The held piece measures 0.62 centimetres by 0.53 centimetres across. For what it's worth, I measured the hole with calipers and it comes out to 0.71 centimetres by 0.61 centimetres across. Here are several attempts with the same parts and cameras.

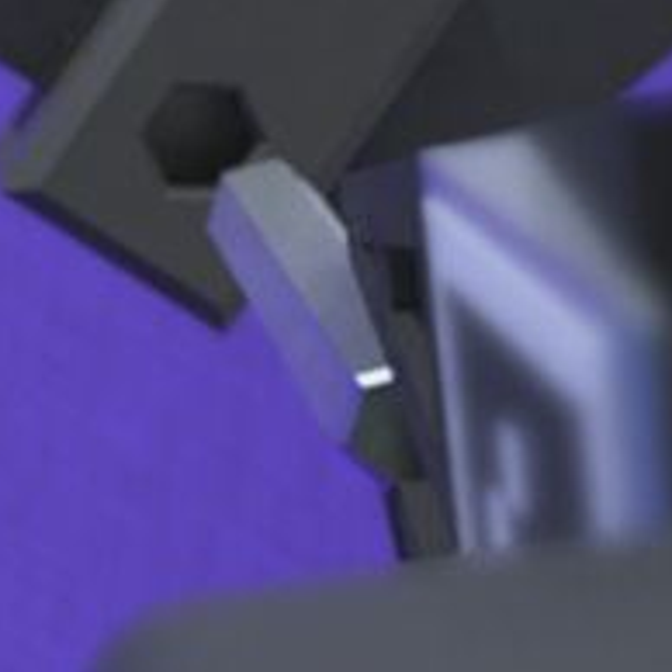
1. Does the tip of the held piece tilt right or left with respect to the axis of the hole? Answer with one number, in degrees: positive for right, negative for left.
0.1
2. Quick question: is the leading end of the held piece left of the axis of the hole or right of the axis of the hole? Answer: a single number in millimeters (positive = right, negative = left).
-0.1
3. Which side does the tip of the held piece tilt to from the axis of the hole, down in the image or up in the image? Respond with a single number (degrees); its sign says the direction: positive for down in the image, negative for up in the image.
-2.5
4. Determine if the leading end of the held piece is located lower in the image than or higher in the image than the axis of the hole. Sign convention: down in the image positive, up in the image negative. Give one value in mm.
-0.1
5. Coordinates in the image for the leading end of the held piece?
(262, 211)
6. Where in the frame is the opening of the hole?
(202, 141)
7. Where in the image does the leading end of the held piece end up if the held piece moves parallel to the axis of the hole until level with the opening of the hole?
(200, 140)
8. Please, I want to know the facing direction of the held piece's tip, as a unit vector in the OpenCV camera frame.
[0.08, -0.26, 0.96]

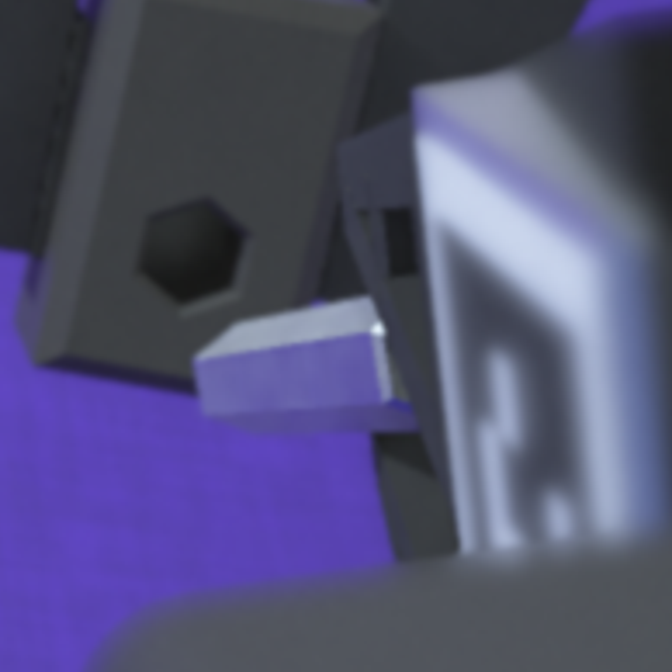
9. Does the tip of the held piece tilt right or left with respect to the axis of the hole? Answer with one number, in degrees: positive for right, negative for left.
-1.5
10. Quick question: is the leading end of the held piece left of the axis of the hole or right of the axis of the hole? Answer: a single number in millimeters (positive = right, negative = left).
-2.5
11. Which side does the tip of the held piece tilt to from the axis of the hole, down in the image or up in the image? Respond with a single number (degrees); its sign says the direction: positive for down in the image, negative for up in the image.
14.5
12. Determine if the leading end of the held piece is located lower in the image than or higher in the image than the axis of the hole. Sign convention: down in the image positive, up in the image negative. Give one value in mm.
-0.4
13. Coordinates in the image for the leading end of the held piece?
(245, 379)
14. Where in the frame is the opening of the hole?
(193, 256)
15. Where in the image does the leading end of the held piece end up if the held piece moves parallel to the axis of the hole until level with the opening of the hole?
(155, 250)
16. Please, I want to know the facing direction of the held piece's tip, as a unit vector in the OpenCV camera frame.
[0.03, 0.03, 1.00]

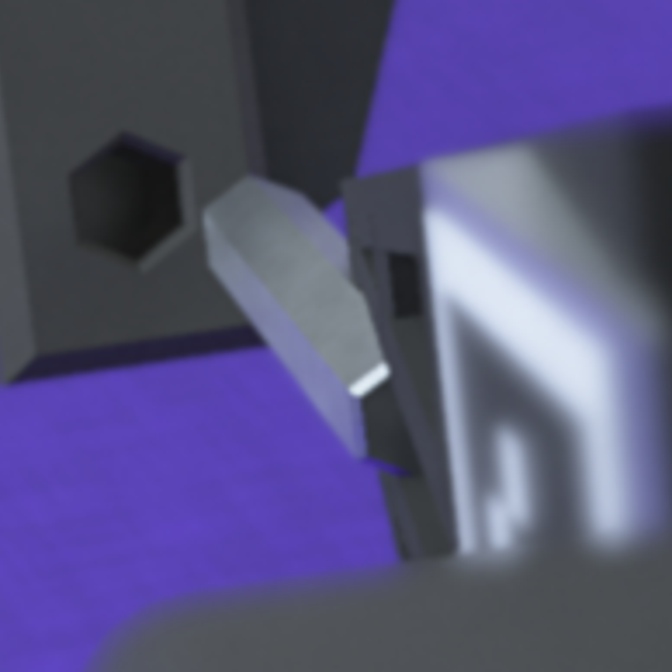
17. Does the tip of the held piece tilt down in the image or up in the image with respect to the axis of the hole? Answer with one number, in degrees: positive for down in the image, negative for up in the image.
-10.7
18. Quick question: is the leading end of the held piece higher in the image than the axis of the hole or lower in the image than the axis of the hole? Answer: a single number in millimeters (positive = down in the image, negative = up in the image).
1.8
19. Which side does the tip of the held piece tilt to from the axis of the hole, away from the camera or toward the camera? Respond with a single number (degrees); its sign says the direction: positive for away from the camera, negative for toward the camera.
10.1
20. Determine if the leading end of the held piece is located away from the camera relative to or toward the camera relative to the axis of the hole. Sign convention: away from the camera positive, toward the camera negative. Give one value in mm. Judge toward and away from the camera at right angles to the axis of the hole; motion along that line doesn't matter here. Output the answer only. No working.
3.3
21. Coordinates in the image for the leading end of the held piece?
(254, 229)
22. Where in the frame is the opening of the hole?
(132, 201)
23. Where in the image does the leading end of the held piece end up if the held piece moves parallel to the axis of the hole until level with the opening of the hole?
(189, 231)
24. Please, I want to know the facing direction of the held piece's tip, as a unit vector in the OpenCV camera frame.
[0.06, -0.22, 0.97]

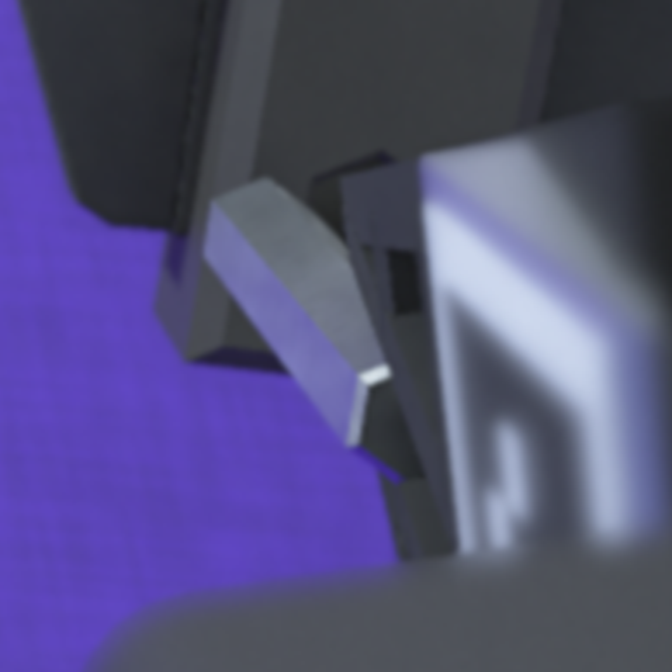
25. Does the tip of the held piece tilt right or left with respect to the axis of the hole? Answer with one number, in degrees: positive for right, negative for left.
0.0
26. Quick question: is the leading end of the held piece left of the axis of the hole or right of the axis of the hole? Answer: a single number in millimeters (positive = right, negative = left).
-7.0
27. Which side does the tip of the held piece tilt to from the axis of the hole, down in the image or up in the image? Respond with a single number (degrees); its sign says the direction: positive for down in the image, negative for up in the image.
0.0
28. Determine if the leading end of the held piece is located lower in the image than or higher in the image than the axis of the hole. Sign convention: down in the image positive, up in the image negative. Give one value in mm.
-0.3
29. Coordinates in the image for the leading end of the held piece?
(255, 231)
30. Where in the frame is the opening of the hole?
(368, 222)
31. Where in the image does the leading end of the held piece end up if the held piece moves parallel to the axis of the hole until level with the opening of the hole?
(242, 215)
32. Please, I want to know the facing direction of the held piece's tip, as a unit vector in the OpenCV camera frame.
[0.07, -0.22, 0.97]

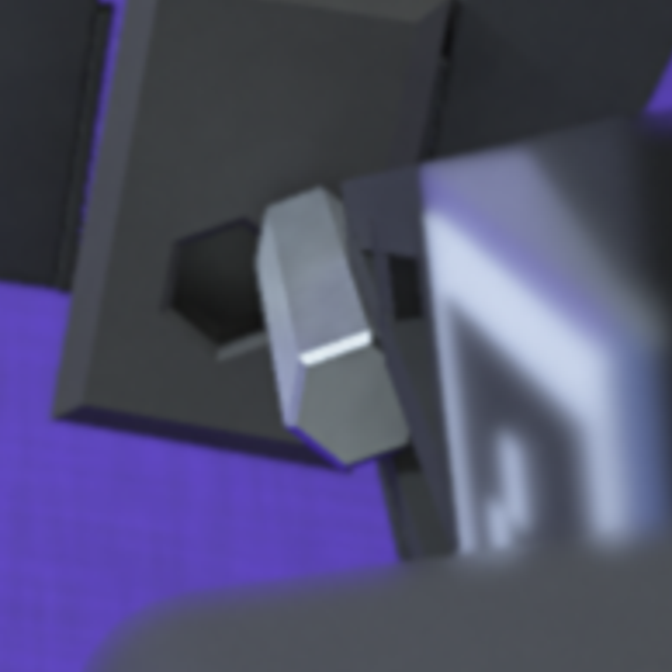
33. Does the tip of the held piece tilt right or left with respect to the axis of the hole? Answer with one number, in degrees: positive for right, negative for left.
-0.2
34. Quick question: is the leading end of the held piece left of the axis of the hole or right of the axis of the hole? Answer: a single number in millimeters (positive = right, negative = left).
4.1
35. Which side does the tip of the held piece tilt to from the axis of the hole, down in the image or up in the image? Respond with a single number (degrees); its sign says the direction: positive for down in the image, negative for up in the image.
0.5
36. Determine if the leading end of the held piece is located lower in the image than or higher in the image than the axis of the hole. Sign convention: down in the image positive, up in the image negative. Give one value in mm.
-3.2
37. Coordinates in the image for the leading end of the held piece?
(311, 241)
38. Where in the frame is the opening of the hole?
(230, 288)
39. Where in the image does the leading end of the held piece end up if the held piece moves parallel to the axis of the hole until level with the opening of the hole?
(309, 233)
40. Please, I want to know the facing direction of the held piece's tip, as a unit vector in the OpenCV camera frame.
[0.19, -0.19, 0.96]

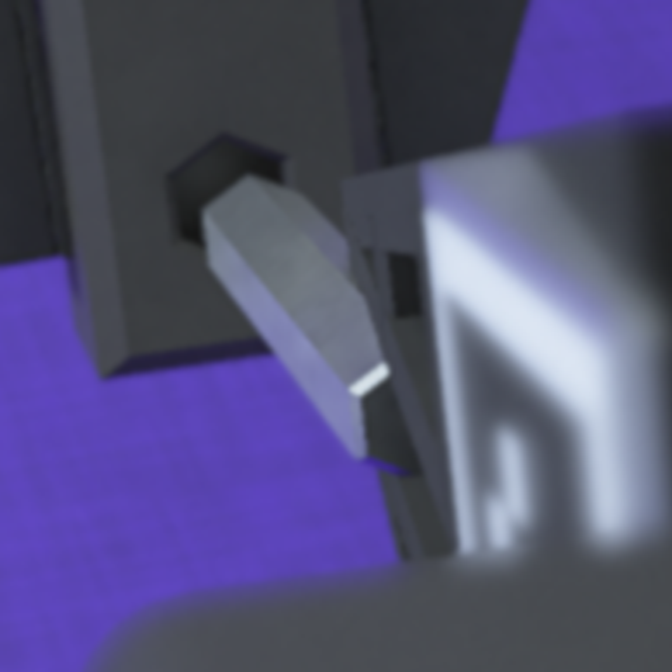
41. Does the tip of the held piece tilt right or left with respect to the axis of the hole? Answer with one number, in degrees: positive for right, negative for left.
0.0
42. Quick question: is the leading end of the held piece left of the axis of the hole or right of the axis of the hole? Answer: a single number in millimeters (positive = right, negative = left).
0.0
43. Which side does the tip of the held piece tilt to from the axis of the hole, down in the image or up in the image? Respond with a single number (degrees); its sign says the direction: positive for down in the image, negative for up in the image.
0.0
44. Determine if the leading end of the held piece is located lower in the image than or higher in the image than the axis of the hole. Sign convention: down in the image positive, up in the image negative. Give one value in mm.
0.0
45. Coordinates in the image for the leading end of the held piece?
(254, 229)
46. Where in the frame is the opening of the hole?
(231, 202)
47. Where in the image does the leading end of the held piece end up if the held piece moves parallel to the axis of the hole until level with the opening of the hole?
(231, 202)
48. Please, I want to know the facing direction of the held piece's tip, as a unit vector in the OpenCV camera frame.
[0.06, -0.22, 0.97]

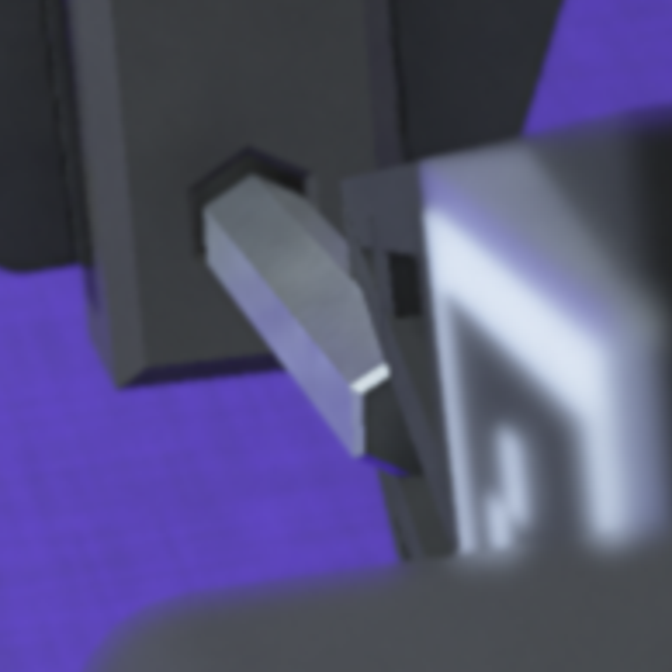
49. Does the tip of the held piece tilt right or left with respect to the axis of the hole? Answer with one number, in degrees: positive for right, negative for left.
0.0
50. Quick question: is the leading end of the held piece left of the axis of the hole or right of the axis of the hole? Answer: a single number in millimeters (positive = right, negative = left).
-1.3
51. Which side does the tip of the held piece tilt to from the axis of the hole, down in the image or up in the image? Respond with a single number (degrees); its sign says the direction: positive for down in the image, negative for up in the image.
0.0
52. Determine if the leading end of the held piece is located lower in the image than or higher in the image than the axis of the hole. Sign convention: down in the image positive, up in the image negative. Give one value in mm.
-0.8
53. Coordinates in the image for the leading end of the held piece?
(254, 229)
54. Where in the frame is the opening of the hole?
(254, 217)
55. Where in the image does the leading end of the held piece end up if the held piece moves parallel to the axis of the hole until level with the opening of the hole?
(231, 202)
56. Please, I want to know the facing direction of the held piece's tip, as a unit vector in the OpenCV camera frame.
[0.06, -0.22, 0.97]

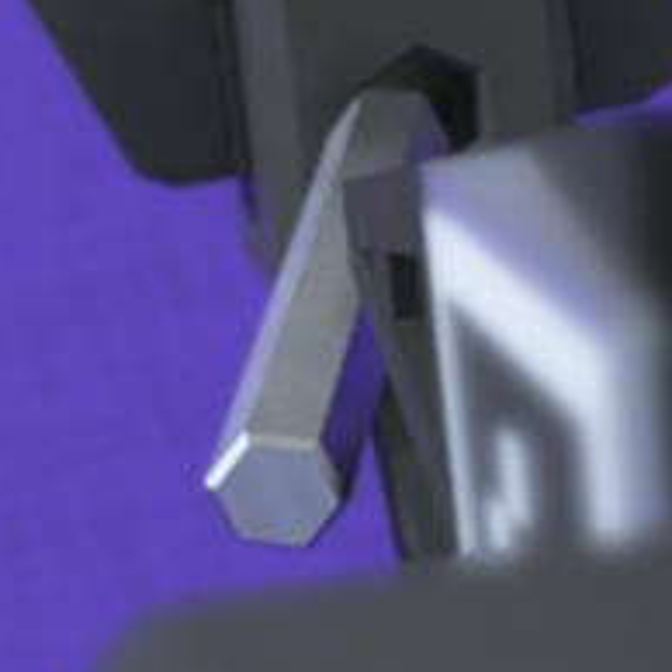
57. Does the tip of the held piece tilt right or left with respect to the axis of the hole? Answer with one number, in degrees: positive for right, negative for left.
16.4
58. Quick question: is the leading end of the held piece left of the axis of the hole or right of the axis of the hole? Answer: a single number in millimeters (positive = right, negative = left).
-2.8
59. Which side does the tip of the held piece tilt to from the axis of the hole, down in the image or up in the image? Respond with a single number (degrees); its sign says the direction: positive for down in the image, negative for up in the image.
-12.6
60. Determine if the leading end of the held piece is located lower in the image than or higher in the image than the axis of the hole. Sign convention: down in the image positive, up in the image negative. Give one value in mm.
0.3
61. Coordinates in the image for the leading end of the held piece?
(390, 135)
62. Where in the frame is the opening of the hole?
(424, 116)
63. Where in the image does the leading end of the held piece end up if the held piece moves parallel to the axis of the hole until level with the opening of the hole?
(372, 121)
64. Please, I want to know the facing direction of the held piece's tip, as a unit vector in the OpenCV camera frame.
[0.34, -0.42, 0.84]
